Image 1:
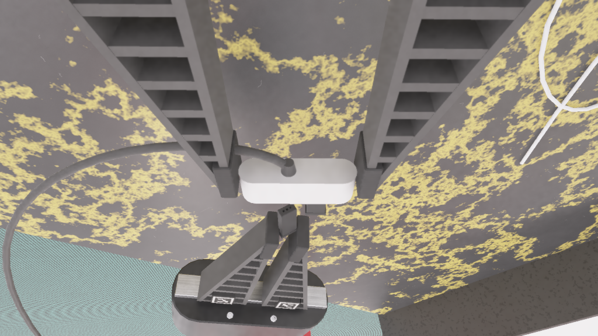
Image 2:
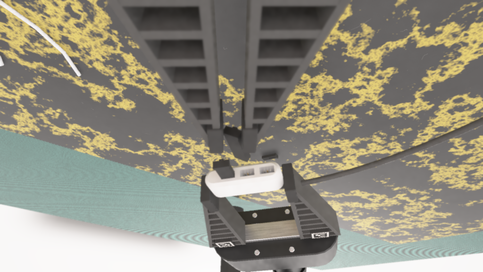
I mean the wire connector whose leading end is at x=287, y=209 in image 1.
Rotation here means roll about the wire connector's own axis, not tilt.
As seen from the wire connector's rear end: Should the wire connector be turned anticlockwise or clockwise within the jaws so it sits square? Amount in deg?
anticlockwise, 31°
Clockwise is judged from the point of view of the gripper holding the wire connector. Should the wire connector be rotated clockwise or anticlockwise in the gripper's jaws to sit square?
anticlockwise
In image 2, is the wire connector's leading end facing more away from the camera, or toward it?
away
